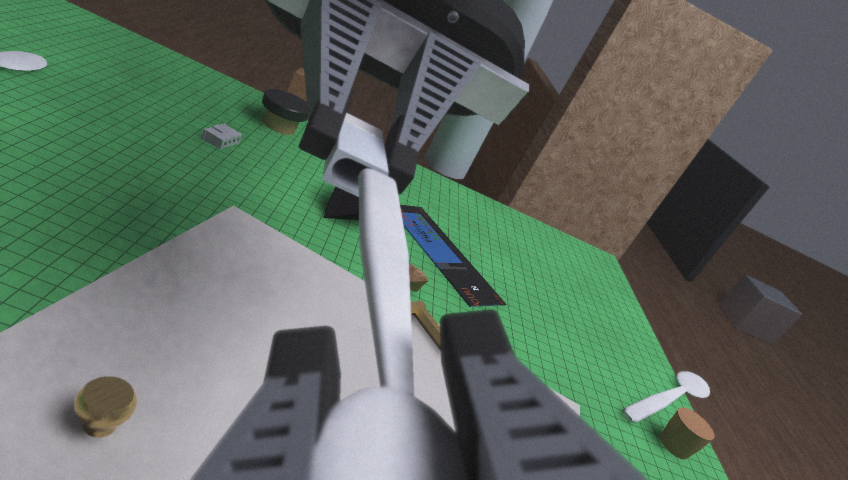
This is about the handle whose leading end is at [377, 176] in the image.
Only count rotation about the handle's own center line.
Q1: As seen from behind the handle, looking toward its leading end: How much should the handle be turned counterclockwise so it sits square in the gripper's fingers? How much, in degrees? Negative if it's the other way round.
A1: 30

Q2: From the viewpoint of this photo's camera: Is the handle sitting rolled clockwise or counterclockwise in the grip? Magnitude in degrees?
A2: clockwise, 30°

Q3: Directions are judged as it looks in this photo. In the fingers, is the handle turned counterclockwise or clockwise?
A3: clockwise

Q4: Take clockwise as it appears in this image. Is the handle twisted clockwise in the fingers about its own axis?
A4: yes
